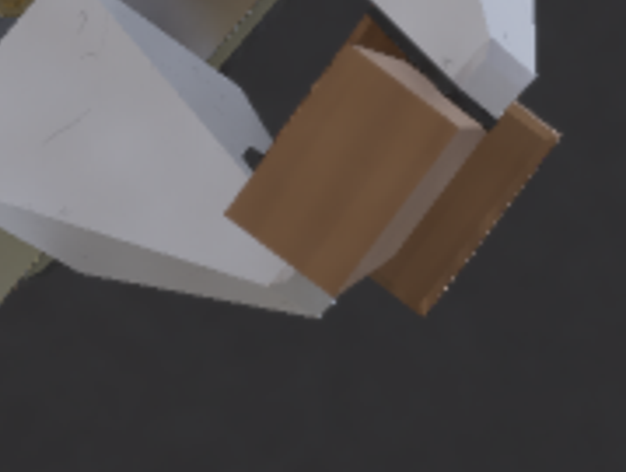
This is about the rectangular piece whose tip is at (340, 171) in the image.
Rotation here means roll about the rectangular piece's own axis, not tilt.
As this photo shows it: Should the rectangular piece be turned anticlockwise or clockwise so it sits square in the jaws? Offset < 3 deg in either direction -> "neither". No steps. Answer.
Clockwise
